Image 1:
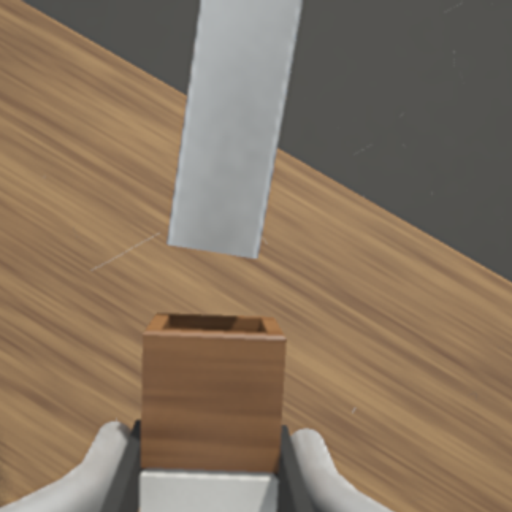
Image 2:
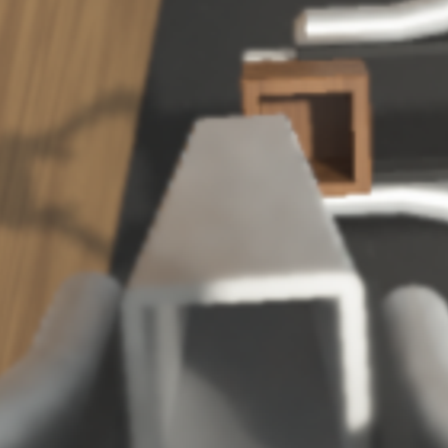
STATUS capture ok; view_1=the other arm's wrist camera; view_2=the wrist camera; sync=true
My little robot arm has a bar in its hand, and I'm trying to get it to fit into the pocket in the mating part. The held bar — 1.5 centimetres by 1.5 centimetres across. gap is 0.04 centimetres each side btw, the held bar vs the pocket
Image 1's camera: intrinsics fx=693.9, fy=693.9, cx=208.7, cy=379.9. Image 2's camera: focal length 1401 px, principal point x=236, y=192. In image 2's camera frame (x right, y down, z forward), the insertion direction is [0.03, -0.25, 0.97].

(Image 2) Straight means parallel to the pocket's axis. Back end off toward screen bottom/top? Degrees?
Toward screen top, 7.1°

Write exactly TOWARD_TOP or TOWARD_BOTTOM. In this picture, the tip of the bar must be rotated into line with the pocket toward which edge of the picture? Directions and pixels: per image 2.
TOWARD_TOP

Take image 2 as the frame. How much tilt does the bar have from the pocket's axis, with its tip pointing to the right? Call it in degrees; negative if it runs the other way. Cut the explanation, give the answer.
-1.2

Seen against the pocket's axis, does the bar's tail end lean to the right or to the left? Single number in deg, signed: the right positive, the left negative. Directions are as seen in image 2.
1.2

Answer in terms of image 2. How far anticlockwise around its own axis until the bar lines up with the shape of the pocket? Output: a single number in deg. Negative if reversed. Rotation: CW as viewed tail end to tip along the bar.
-0.9

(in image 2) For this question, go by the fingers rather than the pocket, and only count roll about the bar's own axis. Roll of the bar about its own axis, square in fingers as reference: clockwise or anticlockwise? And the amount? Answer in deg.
6.3° anticlockwise

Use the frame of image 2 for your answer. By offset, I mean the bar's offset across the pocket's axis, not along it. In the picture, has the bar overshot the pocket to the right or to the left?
It has overshot to the left.

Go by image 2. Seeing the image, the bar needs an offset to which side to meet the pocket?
The right

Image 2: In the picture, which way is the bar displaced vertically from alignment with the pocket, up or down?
Down
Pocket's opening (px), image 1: x=215, y=323
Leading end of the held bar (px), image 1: x=212, y=248
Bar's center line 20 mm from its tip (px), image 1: x=231, y=125
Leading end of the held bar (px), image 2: x=244, y=163
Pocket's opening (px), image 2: x=307, y=139
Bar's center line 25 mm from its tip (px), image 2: x=244, y=182
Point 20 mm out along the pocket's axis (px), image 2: x=310, y=167
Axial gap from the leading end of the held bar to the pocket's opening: 11.3 mm
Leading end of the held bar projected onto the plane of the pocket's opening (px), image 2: x=245, y=147
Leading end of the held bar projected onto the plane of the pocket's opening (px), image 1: x=209, y=314

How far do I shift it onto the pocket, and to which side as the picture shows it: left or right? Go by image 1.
0.9 mm to the right

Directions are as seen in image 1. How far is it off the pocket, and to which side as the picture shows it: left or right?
0.9 mm to the left
